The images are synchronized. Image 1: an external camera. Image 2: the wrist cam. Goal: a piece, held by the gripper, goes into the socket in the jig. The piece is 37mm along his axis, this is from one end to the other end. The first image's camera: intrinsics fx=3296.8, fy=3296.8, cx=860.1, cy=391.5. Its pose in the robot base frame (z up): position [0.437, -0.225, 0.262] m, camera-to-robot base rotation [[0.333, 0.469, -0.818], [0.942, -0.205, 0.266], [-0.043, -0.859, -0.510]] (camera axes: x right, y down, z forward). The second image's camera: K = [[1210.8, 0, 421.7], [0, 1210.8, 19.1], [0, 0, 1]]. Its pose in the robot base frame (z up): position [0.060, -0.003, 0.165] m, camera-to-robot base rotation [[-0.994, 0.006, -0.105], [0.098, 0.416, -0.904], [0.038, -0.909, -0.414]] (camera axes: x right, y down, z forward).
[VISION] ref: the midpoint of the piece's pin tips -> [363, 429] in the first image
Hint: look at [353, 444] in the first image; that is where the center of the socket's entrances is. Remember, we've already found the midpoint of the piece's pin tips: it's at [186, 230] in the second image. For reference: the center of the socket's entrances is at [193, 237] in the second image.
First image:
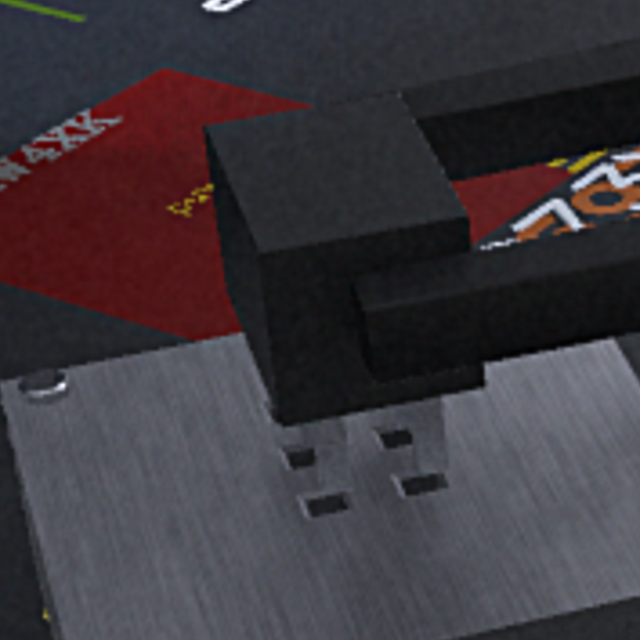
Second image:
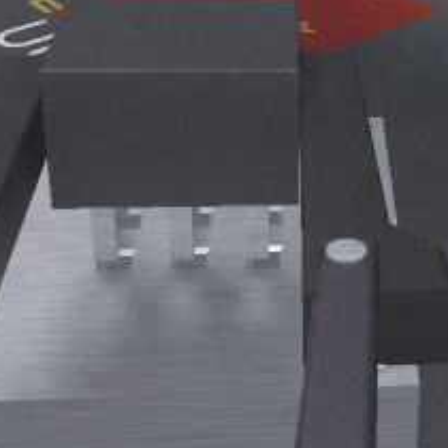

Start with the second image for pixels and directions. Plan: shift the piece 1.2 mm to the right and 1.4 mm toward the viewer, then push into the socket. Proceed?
Not yet. That move goes the wrong way. Move the piece 1.2 mm to the right and 1.4 mm away from the viewer. Then slide it straight in.

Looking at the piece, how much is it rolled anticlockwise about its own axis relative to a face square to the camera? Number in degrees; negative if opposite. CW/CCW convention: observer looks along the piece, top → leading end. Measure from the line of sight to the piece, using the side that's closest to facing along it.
-6
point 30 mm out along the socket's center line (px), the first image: [323, 235]
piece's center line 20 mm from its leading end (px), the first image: [346, 290]
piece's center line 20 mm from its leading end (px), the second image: [181, 126]
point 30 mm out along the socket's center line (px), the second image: [186, 78]
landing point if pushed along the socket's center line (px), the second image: [186, 242]
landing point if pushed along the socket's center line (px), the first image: [366, 445]

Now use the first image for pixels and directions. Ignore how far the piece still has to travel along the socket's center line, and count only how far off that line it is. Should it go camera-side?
No.

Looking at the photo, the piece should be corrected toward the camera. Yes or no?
No

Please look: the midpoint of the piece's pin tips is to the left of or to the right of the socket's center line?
right

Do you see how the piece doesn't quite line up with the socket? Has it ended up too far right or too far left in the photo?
It's ended up too far right.
